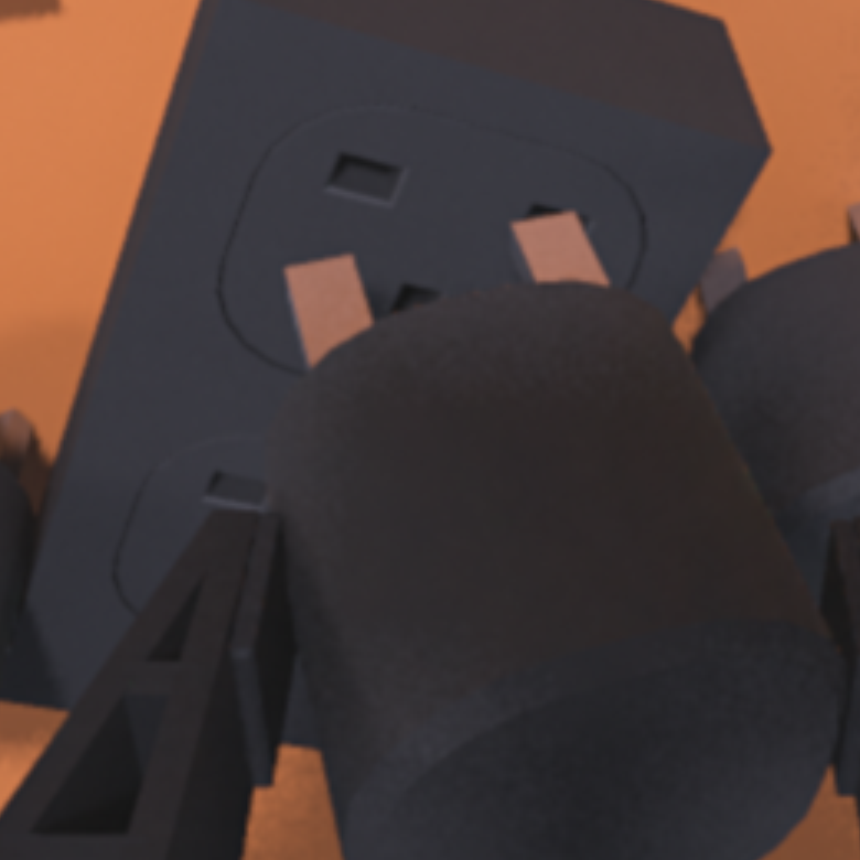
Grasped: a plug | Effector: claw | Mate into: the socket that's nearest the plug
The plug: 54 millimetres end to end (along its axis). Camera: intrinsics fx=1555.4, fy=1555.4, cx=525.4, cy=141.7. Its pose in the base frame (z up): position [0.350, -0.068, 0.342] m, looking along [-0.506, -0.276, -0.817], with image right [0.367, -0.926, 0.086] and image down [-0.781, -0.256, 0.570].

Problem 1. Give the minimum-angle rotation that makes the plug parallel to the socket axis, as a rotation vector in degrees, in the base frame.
[-13, 0, 0]
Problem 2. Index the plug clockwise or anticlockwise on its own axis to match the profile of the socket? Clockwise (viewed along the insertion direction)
Clockwise
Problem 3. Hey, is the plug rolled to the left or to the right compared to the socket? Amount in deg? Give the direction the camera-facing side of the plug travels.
Left, 22°
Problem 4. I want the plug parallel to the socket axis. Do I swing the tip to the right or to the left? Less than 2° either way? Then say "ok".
Right
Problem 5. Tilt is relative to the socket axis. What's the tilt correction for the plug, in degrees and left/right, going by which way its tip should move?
12° right
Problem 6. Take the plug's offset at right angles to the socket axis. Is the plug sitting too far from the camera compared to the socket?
No
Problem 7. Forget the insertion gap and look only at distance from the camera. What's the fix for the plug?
Move it away from the camera.
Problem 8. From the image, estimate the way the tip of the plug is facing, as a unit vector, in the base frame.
[0.00, 0.22, -0.98]
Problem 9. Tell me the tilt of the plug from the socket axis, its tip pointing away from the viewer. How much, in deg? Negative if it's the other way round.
-5
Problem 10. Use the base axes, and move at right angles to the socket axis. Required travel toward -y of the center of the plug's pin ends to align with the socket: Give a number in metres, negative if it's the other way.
0.003
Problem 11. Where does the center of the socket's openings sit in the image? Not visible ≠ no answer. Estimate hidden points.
[432, 269]
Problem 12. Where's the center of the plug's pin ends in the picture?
[434, 320]
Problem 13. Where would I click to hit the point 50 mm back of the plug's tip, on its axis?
[594, 774]
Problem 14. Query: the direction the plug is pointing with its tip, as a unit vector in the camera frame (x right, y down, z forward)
[-0.29, -0.61, 0.74]
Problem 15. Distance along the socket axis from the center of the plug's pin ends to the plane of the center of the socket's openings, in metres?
0.017 m
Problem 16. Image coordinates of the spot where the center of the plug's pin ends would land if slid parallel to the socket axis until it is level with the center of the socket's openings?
[428, 214]
